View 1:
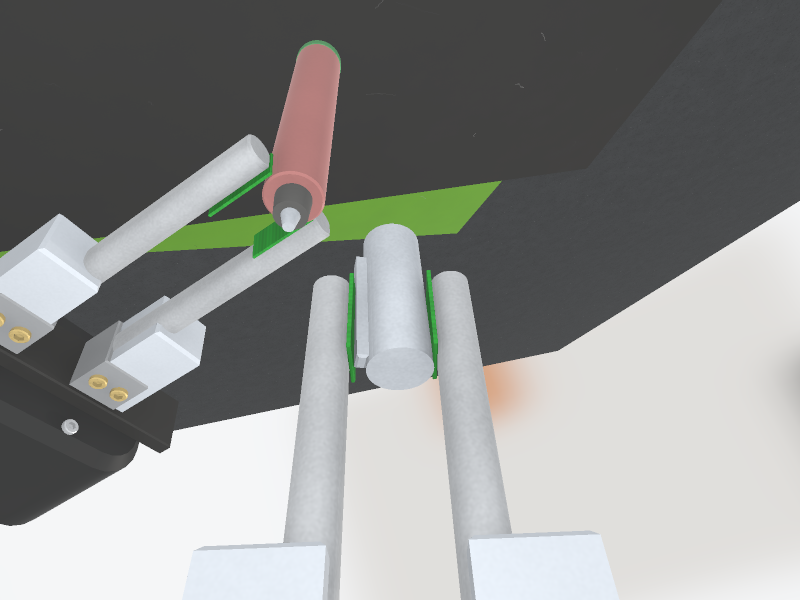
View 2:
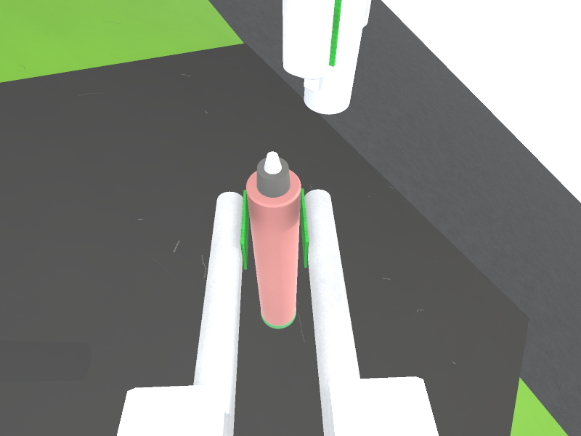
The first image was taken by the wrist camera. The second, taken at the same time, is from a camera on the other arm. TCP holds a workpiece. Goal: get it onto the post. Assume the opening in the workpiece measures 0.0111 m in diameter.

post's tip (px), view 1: (288, 227)
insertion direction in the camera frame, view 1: [-0.03, -0.70, 0.72]
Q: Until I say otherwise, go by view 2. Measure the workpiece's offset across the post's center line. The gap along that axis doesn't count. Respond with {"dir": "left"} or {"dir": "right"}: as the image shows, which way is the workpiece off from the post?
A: {"dir": "right"}
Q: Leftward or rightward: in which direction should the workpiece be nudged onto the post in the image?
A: Leftward
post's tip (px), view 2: (272, 155)
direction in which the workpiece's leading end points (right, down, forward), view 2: [-0.03, 0.61, 0.79]
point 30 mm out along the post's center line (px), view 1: (272, 310)
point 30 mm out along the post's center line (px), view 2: (268, 57)
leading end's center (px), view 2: (326, 100)
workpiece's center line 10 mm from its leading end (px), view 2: (330, 71)
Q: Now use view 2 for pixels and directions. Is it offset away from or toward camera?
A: Away
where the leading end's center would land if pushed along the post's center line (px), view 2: (325, 108)
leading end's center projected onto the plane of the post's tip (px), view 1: (390, 237)
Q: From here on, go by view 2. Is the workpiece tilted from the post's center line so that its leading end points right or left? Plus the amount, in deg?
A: left, 1°
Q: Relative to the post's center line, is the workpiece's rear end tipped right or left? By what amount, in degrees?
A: right, 1°
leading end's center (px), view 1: (390, 245)
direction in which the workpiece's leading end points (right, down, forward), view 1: [-0.06, -0.70, 0.71]
